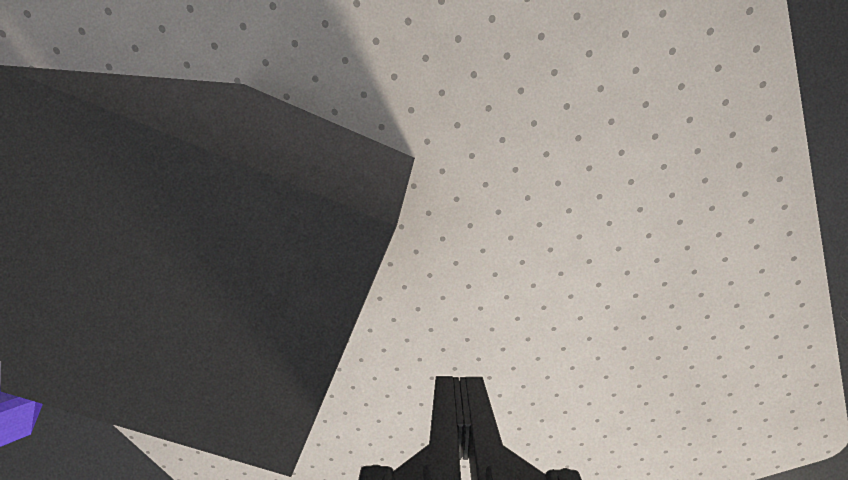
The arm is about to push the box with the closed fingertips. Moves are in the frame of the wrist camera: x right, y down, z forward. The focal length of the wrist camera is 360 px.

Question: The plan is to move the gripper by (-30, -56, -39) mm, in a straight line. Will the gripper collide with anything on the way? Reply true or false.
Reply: true

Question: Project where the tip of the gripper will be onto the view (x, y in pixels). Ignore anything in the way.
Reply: (337, 211)
